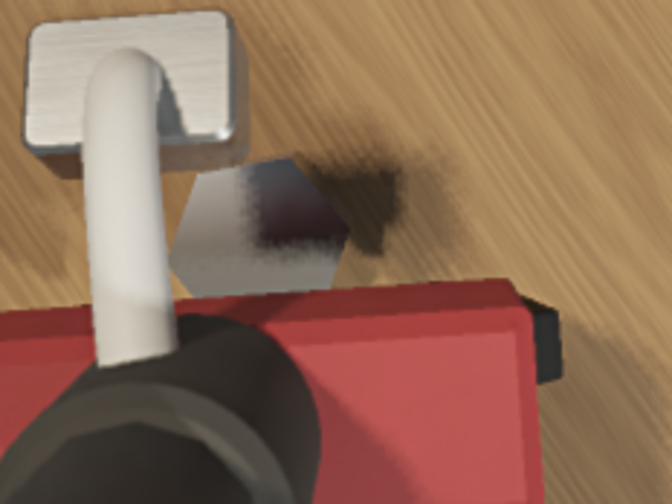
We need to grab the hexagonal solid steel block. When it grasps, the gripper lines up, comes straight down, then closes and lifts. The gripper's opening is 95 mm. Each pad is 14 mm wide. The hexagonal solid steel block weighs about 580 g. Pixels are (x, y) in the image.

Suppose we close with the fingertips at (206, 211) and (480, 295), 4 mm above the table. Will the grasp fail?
Yes
